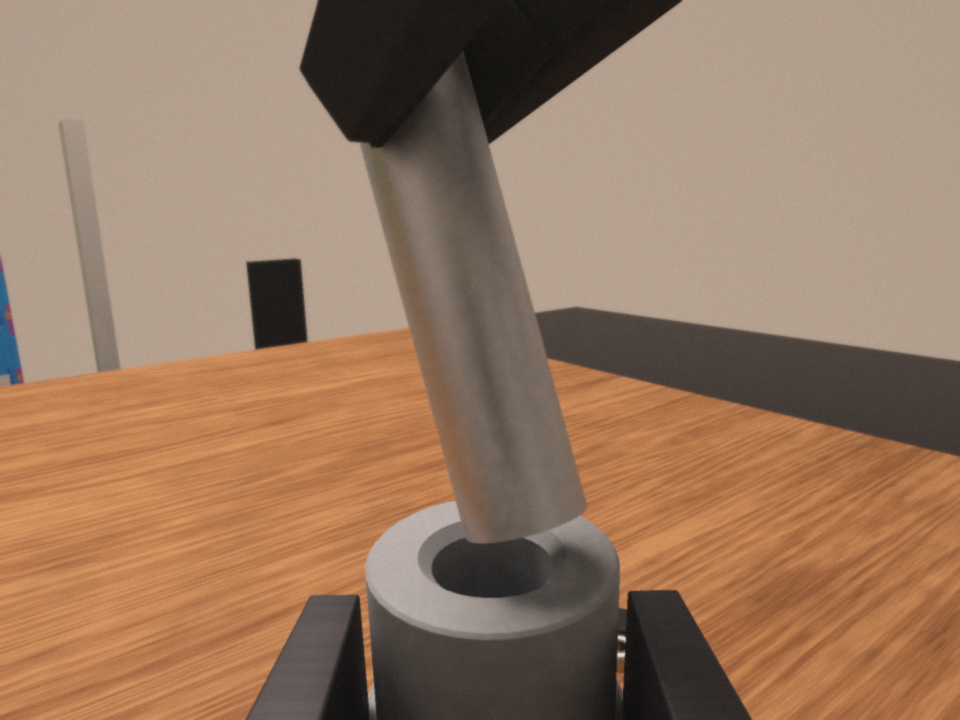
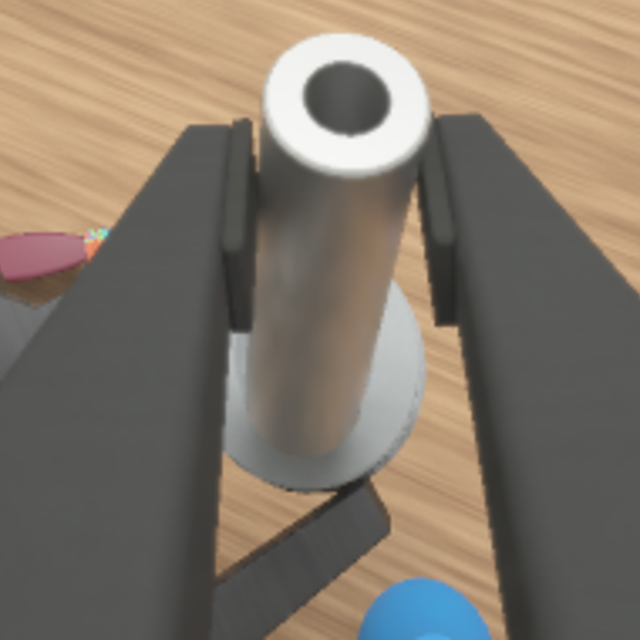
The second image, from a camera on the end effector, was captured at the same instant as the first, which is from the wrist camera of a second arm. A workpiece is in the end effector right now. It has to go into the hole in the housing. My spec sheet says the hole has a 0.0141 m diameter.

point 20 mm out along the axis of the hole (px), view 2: (294, 345)
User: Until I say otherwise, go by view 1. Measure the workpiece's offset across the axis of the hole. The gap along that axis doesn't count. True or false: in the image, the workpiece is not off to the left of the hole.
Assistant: True
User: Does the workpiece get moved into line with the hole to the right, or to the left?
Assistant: left
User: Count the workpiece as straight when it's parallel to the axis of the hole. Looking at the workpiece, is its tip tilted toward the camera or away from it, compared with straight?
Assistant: toward
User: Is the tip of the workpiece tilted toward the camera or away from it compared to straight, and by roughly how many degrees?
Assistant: Toward the camera, 16°
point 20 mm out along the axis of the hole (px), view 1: (488, 387)
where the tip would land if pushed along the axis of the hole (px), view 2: (304, 394)
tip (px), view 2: (302, 393)
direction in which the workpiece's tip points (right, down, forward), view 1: [0.26, 0.96, -0.03]
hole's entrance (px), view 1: (492, 553)
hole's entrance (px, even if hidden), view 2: (303, 354)
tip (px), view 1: (526, 520)
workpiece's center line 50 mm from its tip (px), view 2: (337, 163)
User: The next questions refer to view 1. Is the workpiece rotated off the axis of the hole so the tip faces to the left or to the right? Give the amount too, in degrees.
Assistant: right, 14°
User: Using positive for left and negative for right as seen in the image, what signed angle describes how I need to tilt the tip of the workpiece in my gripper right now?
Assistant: 14°
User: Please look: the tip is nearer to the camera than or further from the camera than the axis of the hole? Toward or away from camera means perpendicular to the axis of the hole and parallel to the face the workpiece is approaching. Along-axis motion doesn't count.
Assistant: nearer
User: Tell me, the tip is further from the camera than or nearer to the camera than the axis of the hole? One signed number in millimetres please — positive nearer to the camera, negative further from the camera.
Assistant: 2
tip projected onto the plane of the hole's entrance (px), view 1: (526, 562)
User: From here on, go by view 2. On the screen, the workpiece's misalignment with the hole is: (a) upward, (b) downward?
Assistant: (b) downward
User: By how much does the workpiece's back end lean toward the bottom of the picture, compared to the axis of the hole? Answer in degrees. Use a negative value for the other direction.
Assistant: -20
